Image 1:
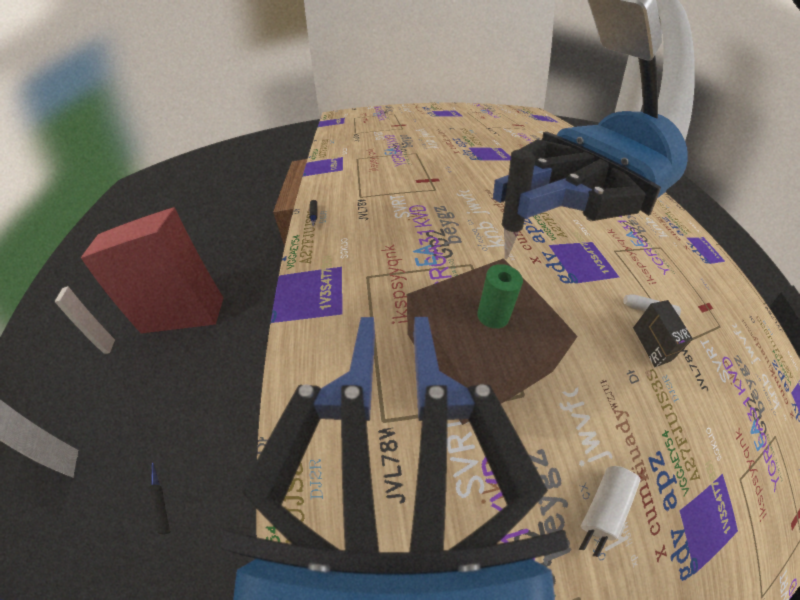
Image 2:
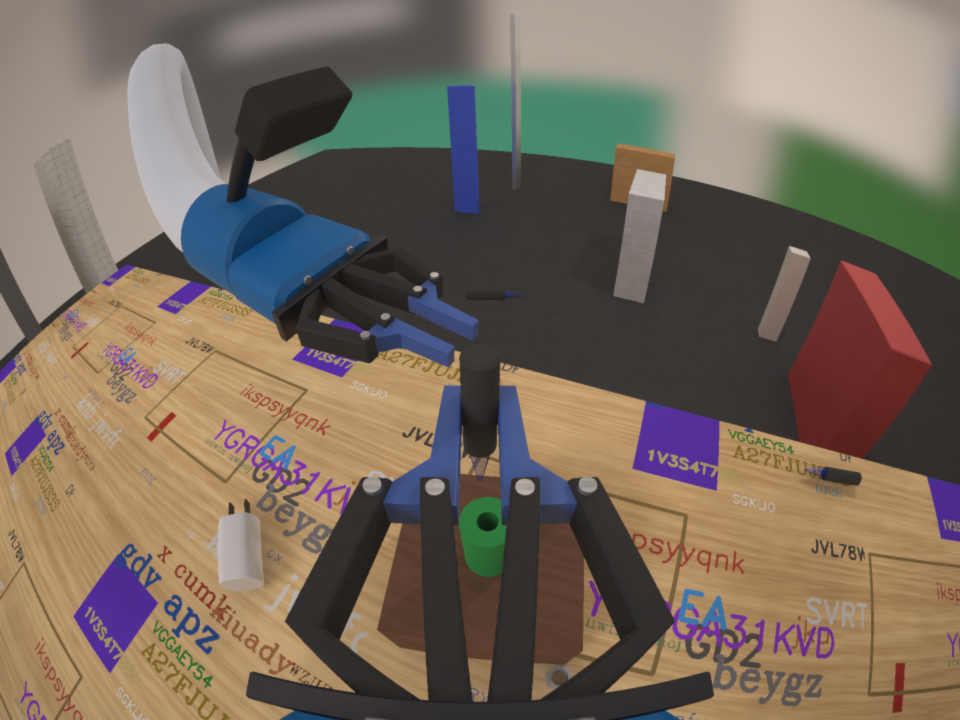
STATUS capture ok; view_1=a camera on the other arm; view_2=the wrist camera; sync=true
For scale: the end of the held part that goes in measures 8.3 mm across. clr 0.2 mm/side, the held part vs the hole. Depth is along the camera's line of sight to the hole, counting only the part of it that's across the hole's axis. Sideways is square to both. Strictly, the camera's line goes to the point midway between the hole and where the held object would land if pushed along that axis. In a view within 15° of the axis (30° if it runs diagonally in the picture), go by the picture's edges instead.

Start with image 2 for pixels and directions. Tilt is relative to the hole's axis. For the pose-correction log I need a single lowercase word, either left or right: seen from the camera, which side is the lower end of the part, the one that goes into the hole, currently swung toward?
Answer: left
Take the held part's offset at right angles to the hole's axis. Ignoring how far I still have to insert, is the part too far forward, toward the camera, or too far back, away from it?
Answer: It's too far back.
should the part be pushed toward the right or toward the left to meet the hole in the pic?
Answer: toward the right
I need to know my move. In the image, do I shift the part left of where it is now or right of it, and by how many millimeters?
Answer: Right of it, 2.0 mm
